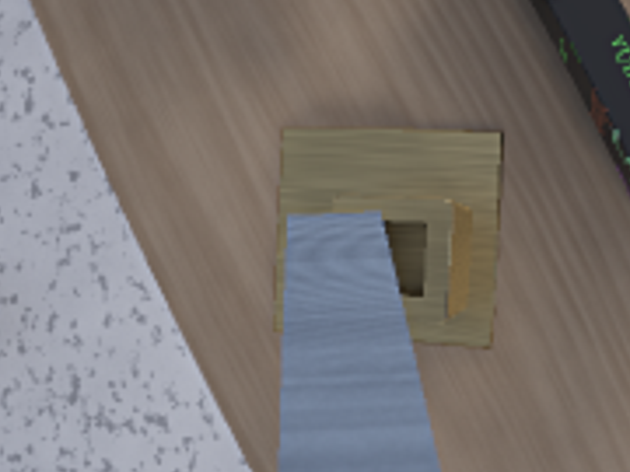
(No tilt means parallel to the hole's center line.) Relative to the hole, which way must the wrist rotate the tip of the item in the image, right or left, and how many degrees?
Right, 17 degrees
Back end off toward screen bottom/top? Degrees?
Toward screen bottom, 24°
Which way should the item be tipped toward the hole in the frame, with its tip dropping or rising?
dropping
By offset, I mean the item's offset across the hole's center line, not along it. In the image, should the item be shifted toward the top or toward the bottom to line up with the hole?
Toward the bottom
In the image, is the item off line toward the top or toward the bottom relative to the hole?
Toward the top
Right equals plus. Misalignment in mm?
-1.4 mm
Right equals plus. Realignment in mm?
1.4 mm
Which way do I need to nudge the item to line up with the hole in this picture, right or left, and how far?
Right, 1.4 mm
